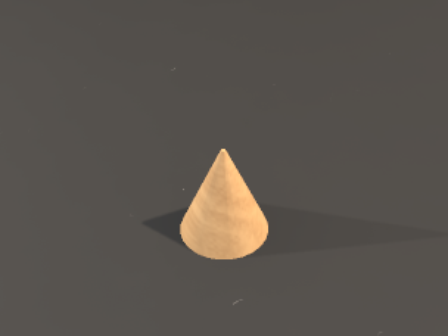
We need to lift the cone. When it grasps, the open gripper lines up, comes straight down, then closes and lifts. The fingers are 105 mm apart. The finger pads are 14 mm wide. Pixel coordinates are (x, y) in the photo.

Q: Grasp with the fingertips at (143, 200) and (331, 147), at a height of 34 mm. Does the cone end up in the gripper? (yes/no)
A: yes
